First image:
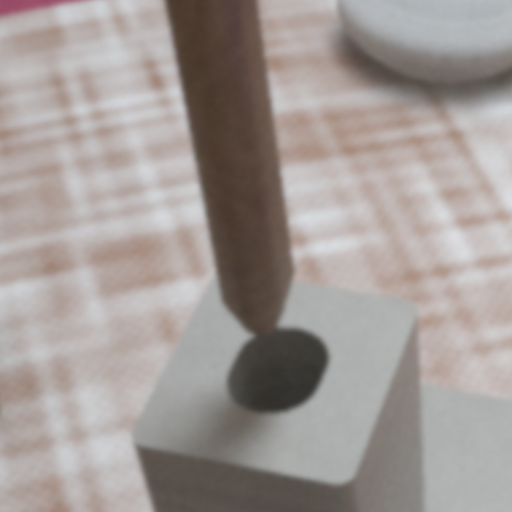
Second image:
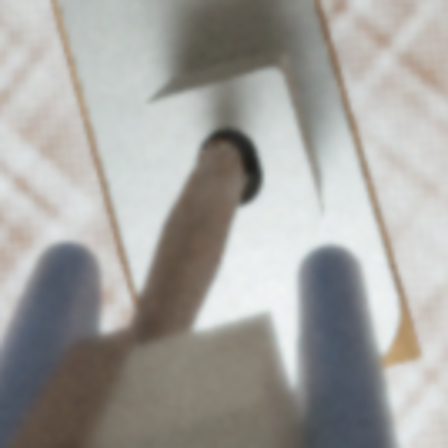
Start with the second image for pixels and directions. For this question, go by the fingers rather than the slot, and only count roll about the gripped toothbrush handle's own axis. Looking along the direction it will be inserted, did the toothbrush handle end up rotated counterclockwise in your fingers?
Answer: Yes
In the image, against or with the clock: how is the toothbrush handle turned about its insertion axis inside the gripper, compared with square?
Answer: against the clock
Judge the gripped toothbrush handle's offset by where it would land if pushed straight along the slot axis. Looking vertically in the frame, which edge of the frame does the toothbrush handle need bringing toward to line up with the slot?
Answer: The bottom edge
